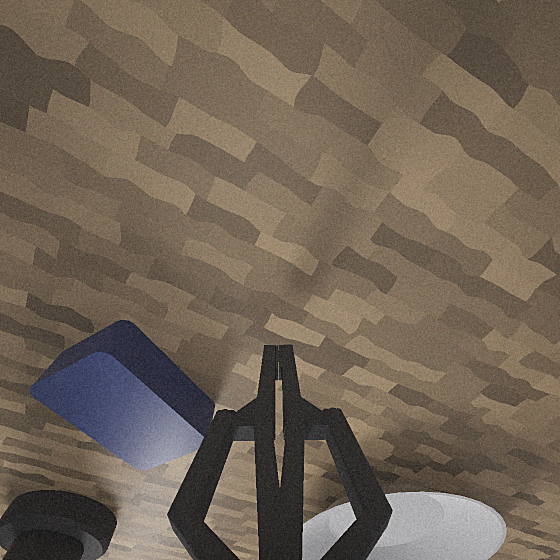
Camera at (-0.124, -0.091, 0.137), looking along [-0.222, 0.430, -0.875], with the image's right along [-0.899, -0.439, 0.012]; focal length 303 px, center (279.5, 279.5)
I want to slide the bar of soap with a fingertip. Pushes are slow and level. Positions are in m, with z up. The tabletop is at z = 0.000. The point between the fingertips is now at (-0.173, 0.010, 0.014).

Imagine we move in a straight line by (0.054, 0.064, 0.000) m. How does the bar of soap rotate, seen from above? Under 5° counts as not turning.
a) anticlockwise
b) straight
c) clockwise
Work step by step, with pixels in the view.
The push goes from (278, 351) to (147, 396).
In the view, it goes mostly left.
The center of mass is at (134, 400).
The push's line passes through the center of mass.
Pushing left, through the center of mass, slides it with almost no turn.
Answer: b

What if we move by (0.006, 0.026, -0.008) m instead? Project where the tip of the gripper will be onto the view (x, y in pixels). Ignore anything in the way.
(250, 369)
